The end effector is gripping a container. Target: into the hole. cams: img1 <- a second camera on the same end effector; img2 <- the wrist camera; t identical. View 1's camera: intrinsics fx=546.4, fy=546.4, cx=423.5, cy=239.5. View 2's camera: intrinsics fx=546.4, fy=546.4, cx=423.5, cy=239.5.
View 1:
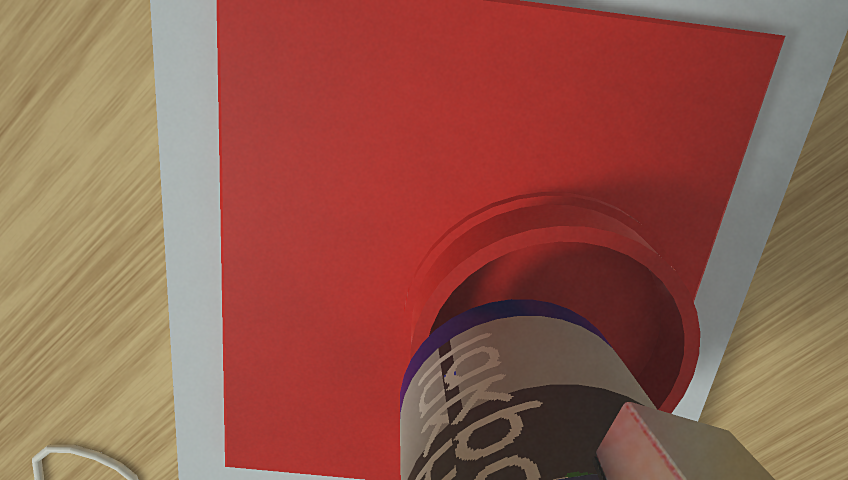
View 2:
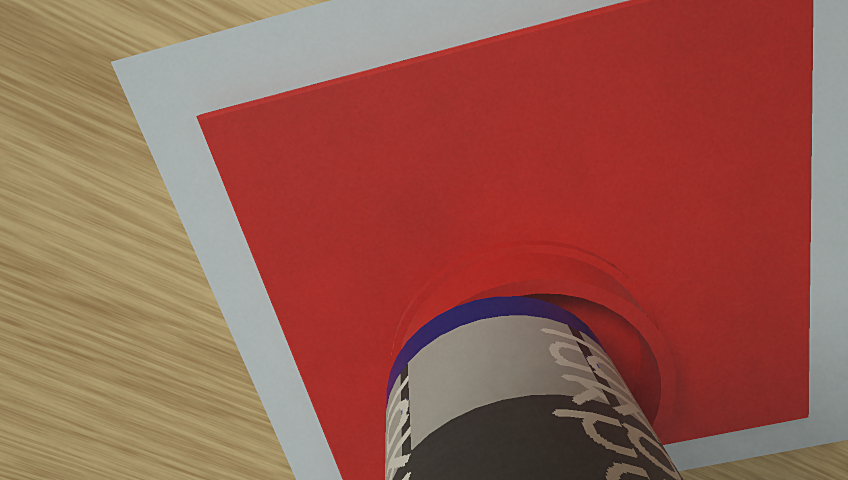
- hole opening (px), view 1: x=554, y=360
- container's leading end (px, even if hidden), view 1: x=509, y=393
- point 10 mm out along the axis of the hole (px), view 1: x=565, y=389
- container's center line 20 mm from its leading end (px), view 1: x=531, y=460
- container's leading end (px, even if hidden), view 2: x=496, y=387
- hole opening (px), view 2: x=535, y=404
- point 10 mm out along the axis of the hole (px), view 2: x=544, y=435
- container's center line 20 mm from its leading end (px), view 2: x=516, y=459
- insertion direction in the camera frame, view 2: [0.00, -0.37, 0.93]
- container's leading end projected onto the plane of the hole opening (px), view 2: x=495, y=378
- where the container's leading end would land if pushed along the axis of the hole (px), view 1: x=507, y=384

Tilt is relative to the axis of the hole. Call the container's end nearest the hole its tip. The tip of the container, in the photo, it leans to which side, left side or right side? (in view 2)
left

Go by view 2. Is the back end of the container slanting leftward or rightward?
It slants rightward.

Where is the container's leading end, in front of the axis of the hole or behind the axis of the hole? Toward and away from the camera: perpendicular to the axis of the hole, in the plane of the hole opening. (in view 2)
in front

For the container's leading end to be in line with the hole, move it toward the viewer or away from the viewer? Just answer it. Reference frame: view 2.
away

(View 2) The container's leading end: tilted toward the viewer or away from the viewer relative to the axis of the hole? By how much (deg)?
toward, 3°

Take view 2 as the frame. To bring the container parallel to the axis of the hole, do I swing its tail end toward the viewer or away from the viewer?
toward

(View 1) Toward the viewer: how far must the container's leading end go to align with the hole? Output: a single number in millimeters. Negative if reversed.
3.0

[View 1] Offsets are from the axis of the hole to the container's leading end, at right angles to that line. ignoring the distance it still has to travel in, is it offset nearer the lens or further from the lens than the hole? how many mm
further from the lens, 3.0 mm

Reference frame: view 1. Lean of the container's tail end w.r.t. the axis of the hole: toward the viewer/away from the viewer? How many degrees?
toward, 1°
